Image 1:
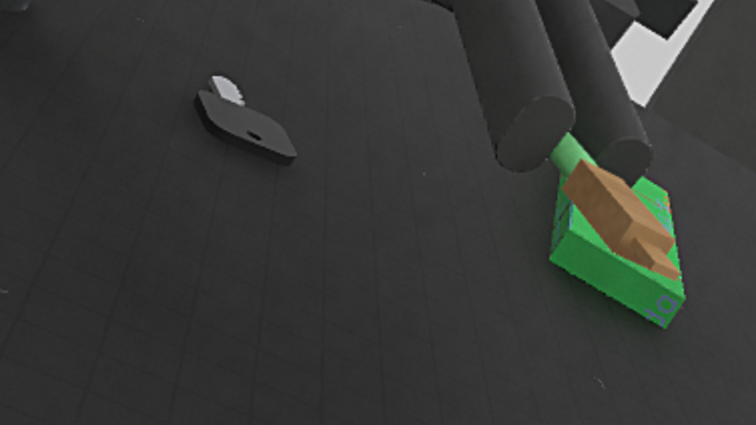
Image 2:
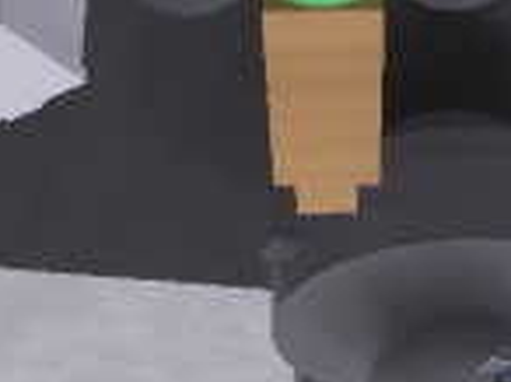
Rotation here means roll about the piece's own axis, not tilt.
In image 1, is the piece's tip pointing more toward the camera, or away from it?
Toward
